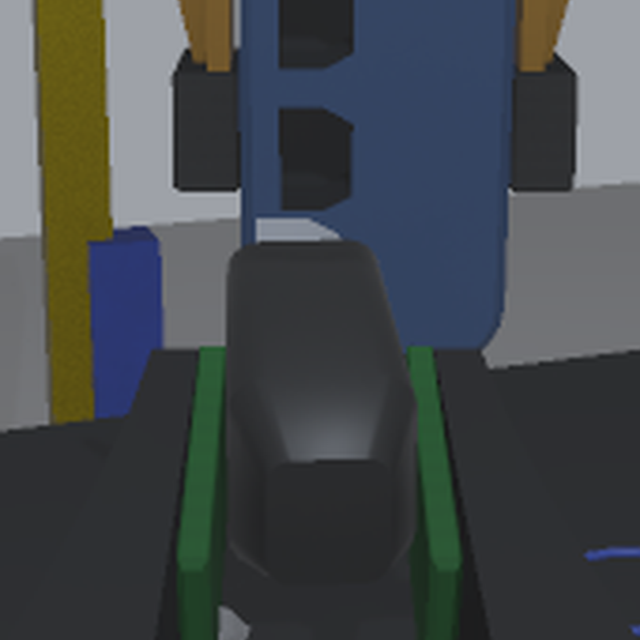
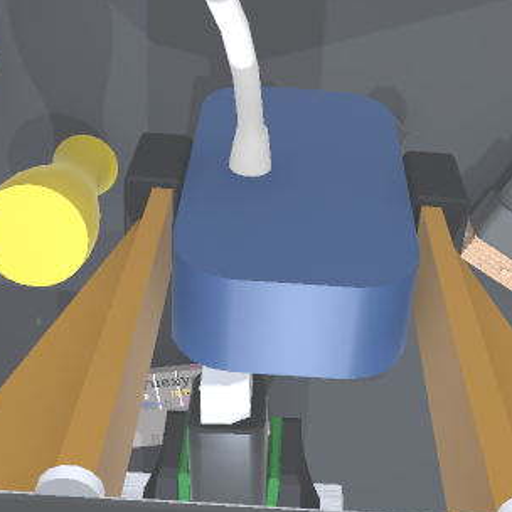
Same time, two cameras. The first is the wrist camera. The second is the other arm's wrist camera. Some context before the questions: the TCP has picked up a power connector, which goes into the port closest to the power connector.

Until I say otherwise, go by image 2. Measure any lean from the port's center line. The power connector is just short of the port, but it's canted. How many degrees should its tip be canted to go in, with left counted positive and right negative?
-3°
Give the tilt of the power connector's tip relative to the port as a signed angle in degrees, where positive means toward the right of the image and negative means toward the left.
-3°
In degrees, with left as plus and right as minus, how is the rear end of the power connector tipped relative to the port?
-3°
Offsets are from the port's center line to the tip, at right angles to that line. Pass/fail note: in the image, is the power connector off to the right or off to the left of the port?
Off to the left
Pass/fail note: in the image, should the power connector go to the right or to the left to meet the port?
To the right
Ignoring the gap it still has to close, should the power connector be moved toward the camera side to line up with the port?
Yes
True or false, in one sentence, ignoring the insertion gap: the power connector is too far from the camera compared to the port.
True, it is too far from the camera.
